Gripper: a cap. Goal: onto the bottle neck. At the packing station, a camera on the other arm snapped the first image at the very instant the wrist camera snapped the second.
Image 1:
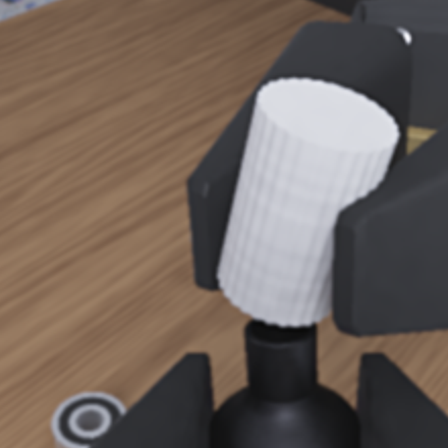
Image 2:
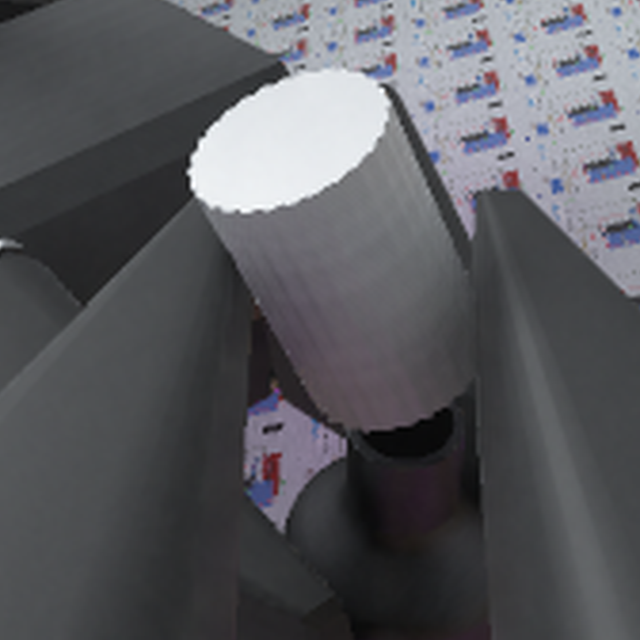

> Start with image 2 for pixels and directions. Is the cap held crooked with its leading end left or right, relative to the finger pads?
Right
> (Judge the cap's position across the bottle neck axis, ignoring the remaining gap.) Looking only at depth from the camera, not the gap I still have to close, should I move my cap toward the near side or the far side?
Toward the near side.
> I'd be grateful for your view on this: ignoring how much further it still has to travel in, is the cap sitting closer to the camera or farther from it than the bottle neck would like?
farther
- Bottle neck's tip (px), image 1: (280, 327)
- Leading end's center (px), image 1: (277, 284)
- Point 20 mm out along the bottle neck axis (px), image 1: (275, 208)
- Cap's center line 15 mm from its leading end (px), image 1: (302, 202)
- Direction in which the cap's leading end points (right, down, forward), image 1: [-0.24, 0.70, 0.68]
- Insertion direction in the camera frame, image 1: [0.03, 0.86, 0.52]
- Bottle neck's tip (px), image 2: (405, 421)
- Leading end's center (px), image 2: (398, 355)
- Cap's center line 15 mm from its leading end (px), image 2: (343, 248)
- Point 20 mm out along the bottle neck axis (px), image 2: (408, 277)
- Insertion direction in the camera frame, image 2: [0.00, 0.77, 0.64]
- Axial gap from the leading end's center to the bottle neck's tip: 8.2 mm
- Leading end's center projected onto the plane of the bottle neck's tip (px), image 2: (397, 411)
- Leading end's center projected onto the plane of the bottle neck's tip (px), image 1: (279, 331)
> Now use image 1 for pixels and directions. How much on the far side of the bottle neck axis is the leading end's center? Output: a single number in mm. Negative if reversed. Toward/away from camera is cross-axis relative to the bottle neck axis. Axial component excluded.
-1.5
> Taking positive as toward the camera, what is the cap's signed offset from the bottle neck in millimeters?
+1.5 mm
